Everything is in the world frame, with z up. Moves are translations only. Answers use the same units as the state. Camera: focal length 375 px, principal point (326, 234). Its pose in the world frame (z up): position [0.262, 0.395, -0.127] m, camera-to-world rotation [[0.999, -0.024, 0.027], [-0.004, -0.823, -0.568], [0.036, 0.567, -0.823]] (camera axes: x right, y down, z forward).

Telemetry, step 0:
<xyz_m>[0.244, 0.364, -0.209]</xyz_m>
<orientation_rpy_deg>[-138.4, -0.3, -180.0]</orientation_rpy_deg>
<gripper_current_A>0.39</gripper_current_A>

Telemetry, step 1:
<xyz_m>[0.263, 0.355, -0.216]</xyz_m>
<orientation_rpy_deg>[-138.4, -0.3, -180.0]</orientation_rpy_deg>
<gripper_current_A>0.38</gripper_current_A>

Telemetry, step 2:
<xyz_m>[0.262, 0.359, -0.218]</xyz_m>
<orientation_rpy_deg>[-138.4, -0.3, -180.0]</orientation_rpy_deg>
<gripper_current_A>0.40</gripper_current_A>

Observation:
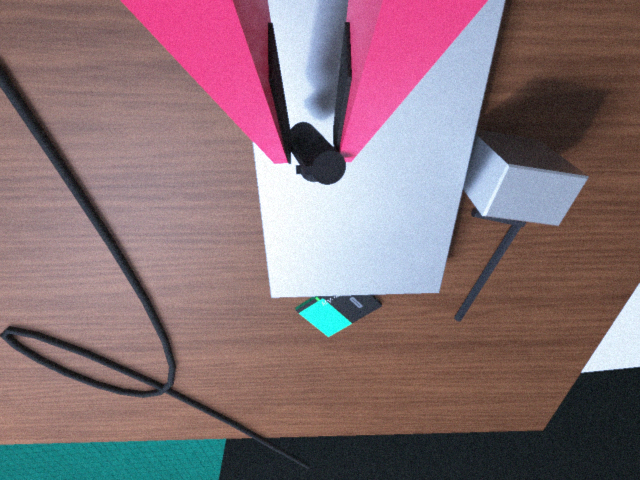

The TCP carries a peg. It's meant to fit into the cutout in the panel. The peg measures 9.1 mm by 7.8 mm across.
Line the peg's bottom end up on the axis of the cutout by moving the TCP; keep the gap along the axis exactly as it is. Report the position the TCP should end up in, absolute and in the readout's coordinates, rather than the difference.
[0.265, 0.345, -0.218]
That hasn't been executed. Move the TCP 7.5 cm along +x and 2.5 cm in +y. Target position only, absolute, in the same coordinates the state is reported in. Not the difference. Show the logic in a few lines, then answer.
Now at [0.262, 0.359, -0.218]
Move by [0.075, 0.025, 0.000]
x: 0.262 + 0.075 = 0.337
y: 0.359 + 0.025 = 0.384
z: -0.218 + 0.000 = -0.218
=> [0.337, 0.384, -0.218]
